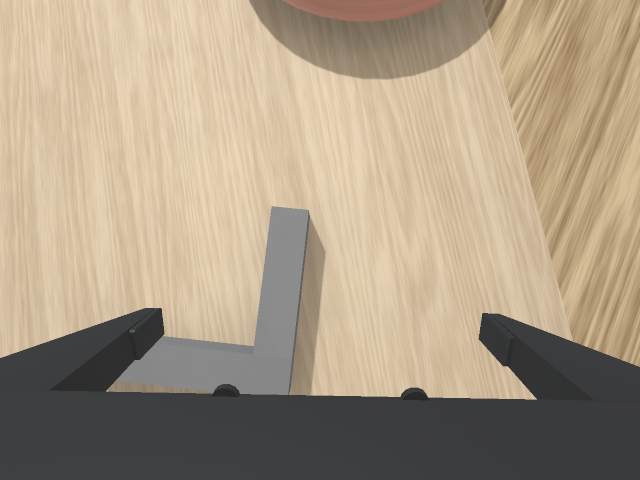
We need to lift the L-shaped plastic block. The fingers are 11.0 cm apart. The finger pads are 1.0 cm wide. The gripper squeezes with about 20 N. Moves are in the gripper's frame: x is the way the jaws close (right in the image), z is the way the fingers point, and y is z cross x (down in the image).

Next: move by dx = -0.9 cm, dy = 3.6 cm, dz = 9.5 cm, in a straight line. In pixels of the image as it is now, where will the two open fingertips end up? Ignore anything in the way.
(227, 300) and (389, 302)

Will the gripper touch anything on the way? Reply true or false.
false

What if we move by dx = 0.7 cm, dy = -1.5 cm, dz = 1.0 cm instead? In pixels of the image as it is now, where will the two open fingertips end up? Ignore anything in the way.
(192, 271) and (491, 276)
